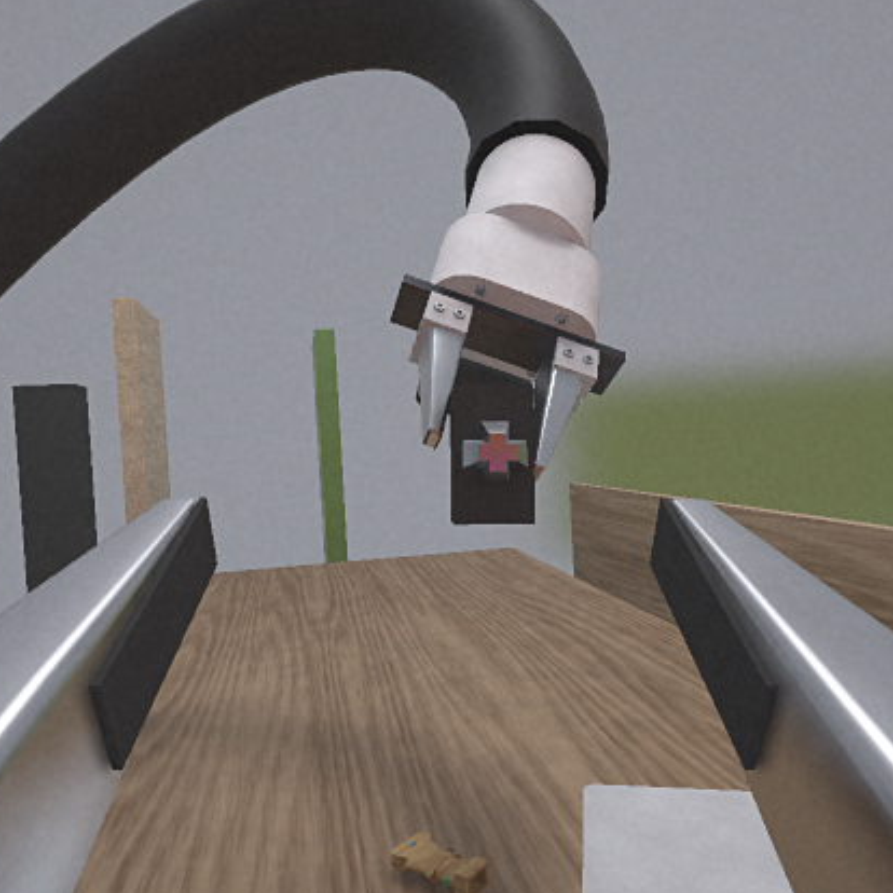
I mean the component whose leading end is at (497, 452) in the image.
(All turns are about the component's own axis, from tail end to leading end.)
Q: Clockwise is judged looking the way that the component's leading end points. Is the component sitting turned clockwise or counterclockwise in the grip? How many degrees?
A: 18.8° clockwise
